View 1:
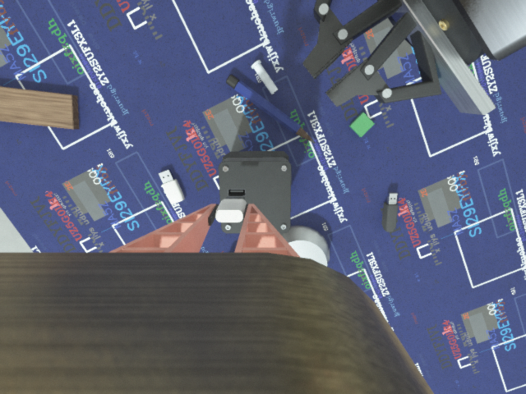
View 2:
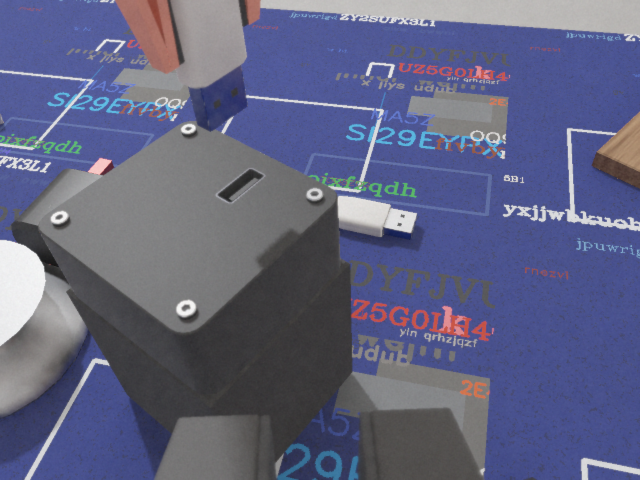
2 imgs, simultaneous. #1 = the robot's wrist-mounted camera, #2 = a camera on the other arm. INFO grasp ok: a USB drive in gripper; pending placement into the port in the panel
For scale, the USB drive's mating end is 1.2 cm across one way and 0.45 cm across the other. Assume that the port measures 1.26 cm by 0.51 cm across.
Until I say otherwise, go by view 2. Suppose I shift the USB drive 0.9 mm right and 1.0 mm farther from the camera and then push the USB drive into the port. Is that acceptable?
Yes. It's already straight, so go ahead.
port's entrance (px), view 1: (236, 192)
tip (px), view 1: (235, 199)
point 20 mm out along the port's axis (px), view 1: (234, 199)
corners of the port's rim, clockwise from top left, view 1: (228, 189), (245, 189), (245, 195), (228, 196)
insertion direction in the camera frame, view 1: [0.00, -0.24, 0.97]
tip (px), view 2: (223, 116)
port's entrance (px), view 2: (240, 185)
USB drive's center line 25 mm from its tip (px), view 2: (201, 10)
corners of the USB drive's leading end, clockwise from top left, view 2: (196, 125), (234, 100), (248, 106), (210, 133)
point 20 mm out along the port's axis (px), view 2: (228, 120)
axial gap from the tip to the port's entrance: 22.2 mm
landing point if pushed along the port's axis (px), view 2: (237, 188)
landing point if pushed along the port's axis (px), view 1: (238, 192)
